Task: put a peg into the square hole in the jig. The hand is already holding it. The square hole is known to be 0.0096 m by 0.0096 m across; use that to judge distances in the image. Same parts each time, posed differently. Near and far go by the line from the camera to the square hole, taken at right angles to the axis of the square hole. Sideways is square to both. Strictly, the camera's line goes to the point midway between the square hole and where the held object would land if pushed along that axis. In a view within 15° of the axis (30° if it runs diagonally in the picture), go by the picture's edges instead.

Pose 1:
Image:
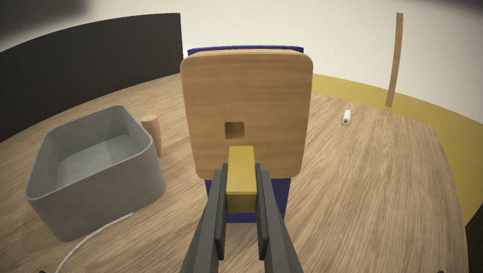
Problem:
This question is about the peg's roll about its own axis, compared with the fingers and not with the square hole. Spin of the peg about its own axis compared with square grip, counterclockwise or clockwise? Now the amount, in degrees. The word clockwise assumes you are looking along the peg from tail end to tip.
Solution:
Counterclockwise, 0.6 degrees
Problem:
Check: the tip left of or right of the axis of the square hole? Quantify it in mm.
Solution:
Right, 3.4 mm
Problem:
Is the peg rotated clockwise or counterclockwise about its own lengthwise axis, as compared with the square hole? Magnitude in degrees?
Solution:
Clockwise, 0.9 degrees
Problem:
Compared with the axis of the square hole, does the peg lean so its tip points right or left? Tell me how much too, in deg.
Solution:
0.0 degrees
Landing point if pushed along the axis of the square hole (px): [241, 130]

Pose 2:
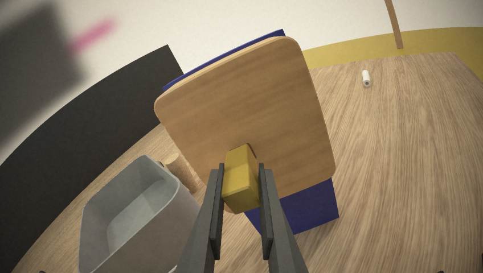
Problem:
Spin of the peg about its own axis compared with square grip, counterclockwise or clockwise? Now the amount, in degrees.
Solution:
Counterclockwise, 26.4 degrees
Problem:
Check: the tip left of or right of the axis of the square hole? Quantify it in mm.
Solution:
Left, 0.7 mm
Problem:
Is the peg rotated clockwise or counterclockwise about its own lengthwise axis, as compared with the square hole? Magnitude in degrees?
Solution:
Counterclockwise, 1.1 degrees
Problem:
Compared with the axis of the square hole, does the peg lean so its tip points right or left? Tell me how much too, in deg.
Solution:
Right, 1.2 degrees
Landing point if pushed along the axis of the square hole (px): [241, 152]

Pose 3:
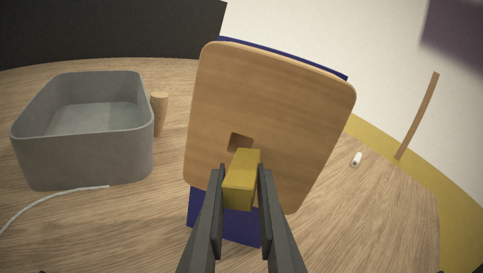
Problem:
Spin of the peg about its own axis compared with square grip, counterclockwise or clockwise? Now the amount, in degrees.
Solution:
Clockwise, 1.0 degrees
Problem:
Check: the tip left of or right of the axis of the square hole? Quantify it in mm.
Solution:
Right, 5.0 mm
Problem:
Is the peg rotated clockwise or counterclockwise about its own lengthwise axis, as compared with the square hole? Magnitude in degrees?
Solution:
Counterclockwise, 14.1 degrees
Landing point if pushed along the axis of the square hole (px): [249, 154]

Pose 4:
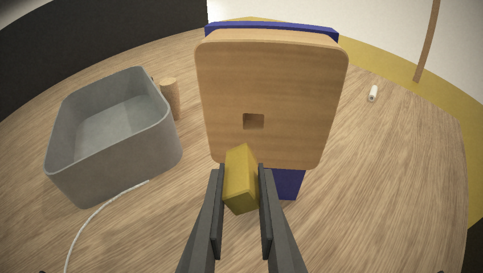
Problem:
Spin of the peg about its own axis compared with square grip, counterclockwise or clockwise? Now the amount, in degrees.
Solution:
Counterclockwise, 27.2 degrees
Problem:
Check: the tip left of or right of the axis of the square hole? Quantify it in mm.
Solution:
Left, 2.7 mm
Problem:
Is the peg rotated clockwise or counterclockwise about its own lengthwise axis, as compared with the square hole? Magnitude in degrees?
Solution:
Counterclockwise, 26.5 degrees
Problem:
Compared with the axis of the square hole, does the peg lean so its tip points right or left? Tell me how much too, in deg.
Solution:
Left, 6.0 degrees
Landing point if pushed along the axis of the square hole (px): [246, 126]

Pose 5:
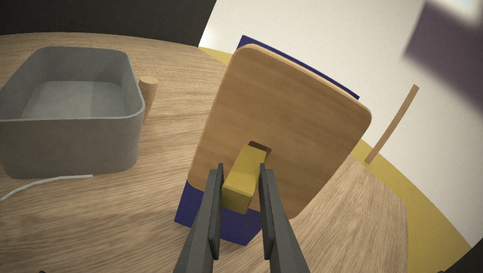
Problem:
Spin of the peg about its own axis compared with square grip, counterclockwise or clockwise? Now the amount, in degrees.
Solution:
Clockwise, 14.5 degrees
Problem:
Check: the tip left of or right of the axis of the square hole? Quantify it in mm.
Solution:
Left, 1.5 mm
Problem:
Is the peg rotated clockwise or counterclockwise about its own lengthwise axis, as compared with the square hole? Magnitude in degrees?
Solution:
Counterclockwise, 8.8 degrees
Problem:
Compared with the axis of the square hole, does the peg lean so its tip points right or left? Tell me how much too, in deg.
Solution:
Right, 9.4 degrees
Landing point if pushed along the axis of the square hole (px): [252, 154]

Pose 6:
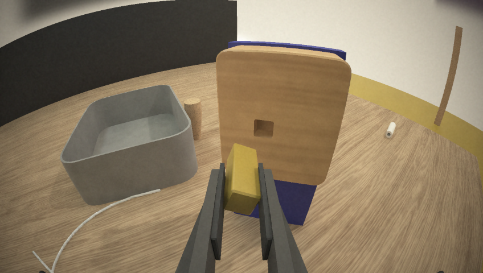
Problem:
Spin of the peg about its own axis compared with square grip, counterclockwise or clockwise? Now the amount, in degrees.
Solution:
Clockwise, 20.9 degrees
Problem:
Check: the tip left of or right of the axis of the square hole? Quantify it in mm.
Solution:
Left, 4.5 mm
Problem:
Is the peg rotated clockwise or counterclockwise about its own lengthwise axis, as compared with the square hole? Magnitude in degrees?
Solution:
Clockwise, 20.9 degrees
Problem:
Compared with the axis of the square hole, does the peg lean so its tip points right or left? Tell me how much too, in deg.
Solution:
Left, 14.4 degrees
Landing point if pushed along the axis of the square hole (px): [254, 127]

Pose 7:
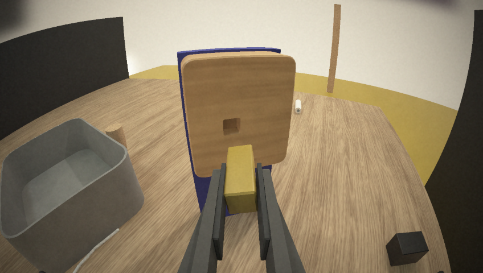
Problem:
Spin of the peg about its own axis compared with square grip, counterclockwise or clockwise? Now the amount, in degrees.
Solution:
Counterclockwise, 8.6 degrees
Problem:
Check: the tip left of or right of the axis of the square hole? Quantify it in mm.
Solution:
Left, 2.7 mm
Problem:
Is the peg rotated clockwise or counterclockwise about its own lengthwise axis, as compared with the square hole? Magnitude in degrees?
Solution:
Counterclockwise, 8.6 degrees
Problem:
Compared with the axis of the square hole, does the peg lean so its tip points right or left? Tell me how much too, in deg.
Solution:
Right, 15.7 degrees
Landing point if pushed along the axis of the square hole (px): [223, 122]
